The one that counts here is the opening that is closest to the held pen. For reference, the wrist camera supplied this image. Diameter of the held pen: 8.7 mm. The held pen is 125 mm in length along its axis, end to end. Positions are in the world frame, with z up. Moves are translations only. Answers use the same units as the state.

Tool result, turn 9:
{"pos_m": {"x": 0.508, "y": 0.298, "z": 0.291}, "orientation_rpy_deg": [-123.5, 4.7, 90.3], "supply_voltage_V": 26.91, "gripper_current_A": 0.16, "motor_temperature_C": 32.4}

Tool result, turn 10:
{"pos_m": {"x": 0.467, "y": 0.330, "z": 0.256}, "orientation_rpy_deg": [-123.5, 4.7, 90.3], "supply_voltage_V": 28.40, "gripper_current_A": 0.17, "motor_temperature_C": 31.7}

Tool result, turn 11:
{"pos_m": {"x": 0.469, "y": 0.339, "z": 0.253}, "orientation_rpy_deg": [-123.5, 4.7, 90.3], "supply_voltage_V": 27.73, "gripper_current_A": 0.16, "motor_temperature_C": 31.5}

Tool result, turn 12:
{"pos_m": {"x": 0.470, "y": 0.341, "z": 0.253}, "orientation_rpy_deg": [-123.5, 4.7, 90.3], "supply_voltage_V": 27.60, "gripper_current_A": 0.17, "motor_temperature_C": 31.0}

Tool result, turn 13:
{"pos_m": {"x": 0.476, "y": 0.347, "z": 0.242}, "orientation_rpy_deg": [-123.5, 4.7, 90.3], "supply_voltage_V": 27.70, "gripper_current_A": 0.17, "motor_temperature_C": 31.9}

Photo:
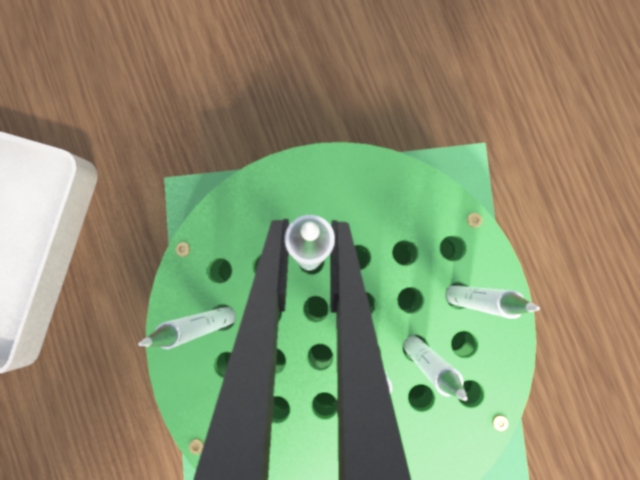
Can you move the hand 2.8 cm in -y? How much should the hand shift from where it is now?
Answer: {"x": 0.000, "y": -0.028, "z": 0.000}
